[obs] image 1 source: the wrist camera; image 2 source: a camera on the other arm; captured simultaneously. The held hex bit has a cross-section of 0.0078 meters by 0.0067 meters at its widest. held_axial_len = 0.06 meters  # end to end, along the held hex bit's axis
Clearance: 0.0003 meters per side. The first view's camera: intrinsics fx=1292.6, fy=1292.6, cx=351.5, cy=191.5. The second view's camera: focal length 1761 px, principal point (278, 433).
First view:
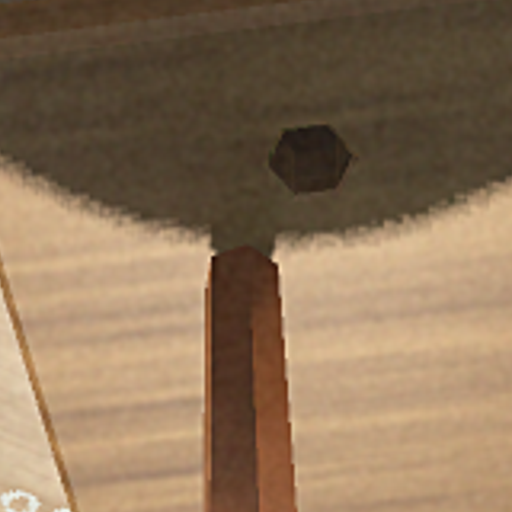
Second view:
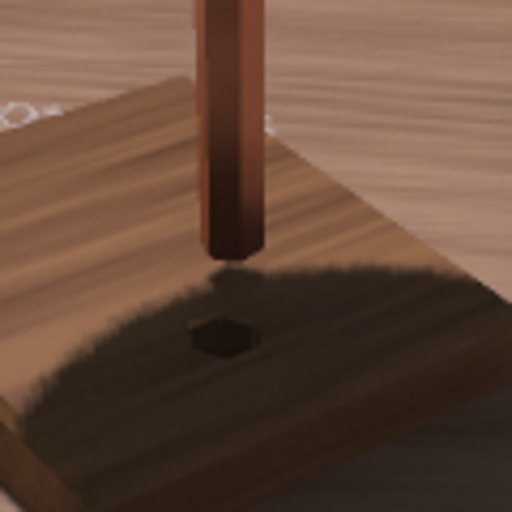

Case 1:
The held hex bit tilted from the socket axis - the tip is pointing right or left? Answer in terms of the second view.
right
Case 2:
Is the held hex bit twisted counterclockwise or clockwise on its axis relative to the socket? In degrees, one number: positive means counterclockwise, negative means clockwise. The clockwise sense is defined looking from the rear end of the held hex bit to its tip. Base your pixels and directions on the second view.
+11
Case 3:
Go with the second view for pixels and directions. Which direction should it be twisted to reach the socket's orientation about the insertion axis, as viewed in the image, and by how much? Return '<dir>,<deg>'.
clockwise,11
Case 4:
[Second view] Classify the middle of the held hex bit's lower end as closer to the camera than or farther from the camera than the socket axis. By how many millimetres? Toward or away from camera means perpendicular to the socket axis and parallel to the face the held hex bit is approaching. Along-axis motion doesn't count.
farther, 12.7 mm
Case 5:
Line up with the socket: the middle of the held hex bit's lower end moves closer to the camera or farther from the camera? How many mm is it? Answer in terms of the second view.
closer, 12.7 mm
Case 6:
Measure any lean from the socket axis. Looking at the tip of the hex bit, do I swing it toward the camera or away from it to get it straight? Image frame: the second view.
Toward
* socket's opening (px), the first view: (310, 162)
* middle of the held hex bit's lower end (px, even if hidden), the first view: (241, 273)
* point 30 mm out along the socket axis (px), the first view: (312, 346)
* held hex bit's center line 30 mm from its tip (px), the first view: (248, 479)
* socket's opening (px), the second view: (223, 334)
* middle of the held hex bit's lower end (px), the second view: (231, 247)
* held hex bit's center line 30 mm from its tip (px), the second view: (229, 23)
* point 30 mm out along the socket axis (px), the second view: (233, 106)
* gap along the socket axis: 3.7 mm
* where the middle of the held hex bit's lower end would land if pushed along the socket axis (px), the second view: (230, 273)
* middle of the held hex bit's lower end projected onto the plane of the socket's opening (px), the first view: (243, 253)
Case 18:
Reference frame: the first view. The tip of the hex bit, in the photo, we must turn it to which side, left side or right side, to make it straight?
right
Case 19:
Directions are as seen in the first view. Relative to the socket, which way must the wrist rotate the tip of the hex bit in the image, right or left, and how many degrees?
Right, 3 degrees
